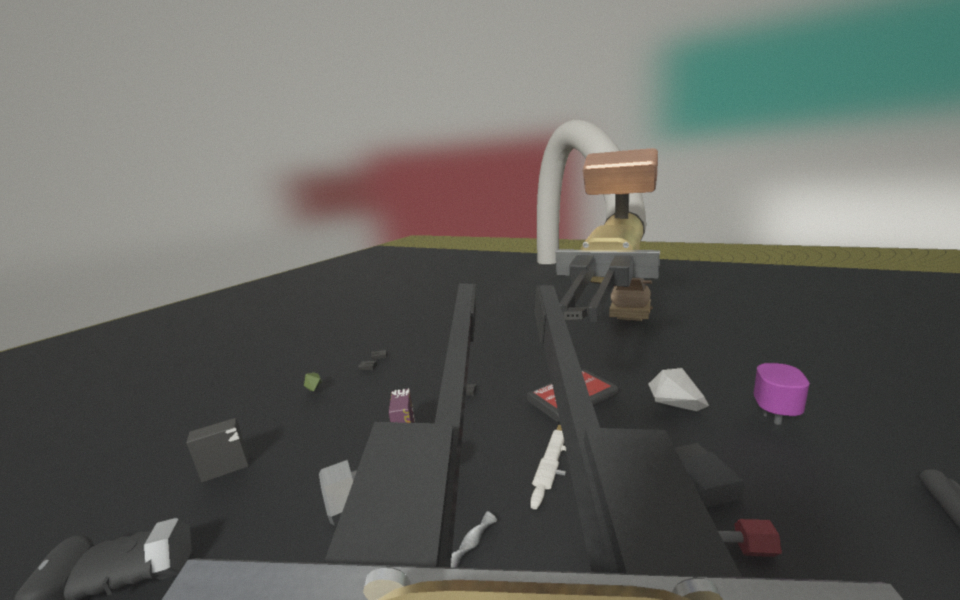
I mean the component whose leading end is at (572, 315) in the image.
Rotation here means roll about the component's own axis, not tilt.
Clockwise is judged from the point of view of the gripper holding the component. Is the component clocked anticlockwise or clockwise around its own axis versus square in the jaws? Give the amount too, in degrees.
clockwise, 5.8°

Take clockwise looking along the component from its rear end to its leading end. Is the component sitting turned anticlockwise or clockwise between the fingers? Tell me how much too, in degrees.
clockwise, 5.8°

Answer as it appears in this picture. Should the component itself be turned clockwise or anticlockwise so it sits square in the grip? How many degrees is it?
clockwise, 5.8°
